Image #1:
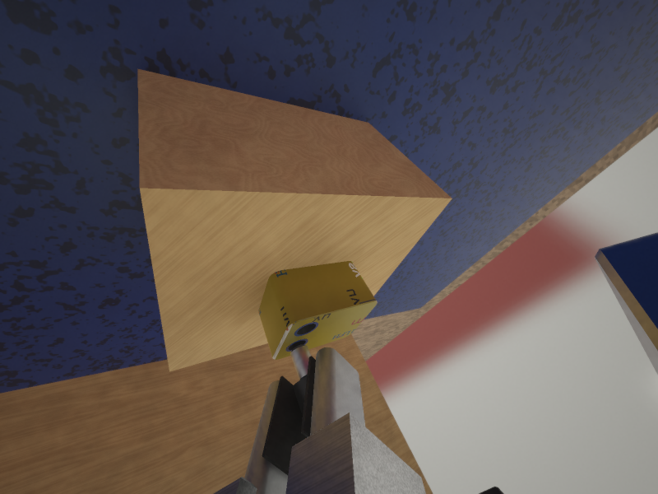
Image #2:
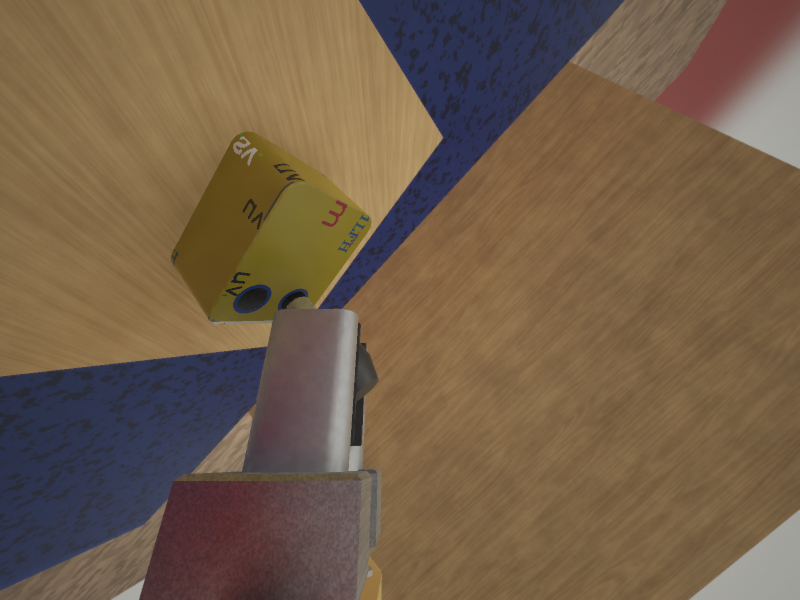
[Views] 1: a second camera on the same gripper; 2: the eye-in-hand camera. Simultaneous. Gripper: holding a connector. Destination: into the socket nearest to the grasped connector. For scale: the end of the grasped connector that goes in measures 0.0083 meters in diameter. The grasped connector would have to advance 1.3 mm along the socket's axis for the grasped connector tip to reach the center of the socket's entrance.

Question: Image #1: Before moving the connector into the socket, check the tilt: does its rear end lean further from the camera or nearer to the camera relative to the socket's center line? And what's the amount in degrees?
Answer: 0 deg
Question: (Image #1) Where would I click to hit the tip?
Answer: (298, 347)
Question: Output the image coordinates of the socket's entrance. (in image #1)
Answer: (297, 345)
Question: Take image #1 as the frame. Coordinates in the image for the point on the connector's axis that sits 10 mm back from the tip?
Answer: (306, 369)
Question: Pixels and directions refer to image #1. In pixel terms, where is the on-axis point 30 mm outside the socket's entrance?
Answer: (323, 416)
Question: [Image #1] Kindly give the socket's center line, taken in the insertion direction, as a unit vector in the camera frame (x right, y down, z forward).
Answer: [-0.42, -0.72, 0.55]
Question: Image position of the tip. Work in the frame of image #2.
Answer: (295, 303)
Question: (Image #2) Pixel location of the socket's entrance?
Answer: (293, 301)
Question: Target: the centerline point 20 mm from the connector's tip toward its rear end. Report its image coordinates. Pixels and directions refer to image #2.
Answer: (331, 348)
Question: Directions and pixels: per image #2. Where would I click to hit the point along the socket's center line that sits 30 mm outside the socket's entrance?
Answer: (348, 370)
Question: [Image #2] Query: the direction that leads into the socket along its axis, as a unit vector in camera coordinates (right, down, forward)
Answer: [-0.66, -0.67, 0.35]
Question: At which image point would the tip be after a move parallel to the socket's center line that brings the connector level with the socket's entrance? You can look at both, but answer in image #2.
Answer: (293, 301)
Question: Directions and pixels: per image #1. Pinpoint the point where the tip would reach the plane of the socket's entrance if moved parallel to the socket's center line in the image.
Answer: (297, 345)
